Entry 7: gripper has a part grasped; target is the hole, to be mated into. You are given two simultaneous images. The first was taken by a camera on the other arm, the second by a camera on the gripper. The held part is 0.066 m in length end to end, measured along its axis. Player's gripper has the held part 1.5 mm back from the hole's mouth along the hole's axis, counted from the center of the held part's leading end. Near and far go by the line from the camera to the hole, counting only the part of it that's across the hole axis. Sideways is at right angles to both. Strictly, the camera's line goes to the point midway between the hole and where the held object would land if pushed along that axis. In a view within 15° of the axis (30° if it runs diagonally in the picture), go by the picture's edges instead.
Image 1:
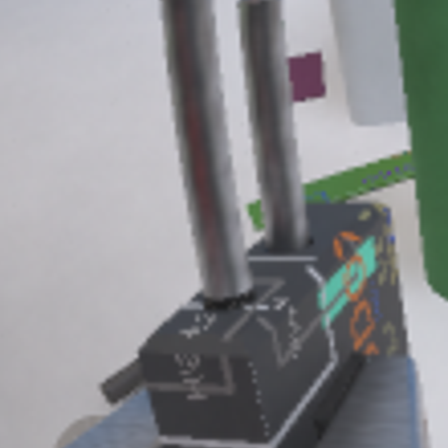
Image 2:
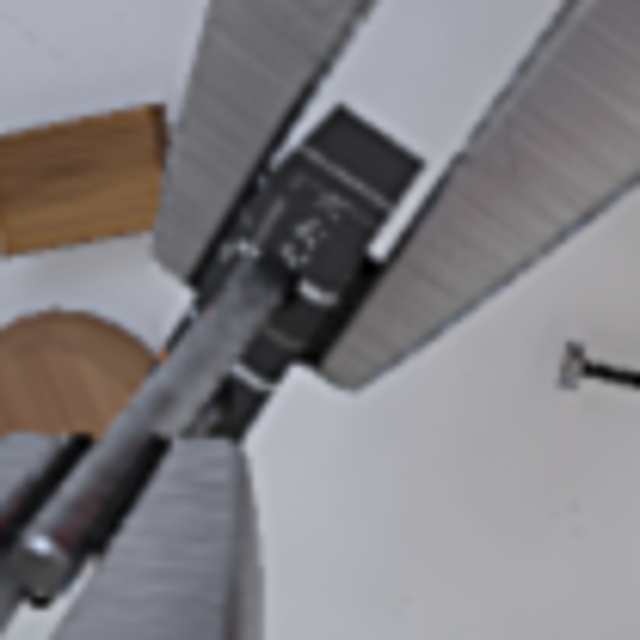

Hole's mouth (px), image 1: [228, 299]
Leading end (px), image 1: [228, 293]
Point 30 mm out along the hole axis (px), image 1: [190, 51]
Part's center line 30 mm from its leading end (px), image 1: [190, 39]
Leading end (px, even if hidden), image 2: [269, 274]
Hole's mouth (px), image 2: [274, 284]
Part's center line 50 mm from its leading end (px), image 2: [111, 476]
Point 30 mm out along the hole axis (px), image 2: [191, 392]
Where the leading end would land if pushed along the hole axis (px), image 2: [273, 270]
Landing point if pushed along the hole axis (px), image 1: [230, 304]
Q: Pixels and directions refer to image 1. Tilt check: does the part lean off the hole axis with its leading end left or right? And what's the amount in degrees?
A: 0.0°
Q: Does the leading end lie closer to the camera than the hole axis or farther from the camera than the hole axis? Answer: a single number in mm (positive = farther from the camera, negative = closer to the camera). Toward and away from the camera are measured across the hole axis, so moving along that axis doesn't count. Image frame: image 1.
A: -1.9
